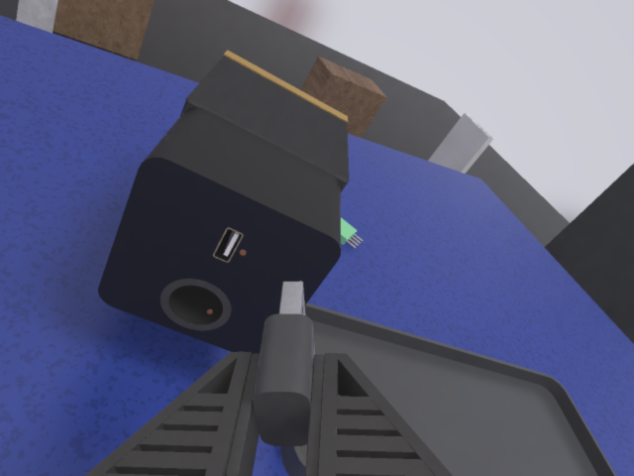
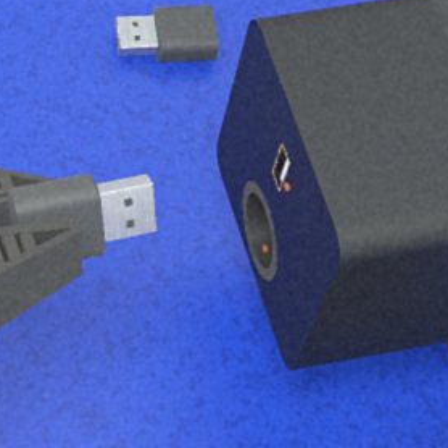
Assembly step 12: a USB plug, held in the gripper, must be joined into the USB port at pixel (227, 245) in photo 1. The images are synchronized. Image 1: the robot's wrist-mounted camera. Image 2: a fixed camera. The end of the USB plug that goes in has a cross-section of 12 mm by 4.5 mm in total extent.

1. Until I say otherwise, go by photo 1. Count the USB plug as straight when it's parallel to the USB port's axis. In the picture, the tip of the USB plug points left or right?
left
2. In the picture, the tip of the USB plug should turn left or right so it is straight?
right
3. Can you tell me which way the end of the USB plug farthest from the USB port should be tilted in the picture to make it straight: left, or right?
Left
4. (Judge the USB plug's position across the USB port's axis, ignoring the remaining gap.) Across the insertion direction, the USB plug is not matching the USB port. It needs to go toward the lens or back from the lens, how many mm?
Back from the lens, 19 mm.
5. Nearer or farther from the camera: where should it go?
farther
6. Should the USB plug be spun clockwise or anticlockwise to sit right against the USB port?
clockwise
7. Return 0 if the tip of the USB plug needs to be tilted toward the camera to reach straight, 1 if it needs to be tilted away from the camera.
1
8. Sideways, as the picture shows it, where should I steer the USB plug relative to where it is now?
Further left
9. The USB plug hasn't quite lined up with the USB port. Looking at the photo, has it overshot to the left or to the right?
It has overshot to the right.
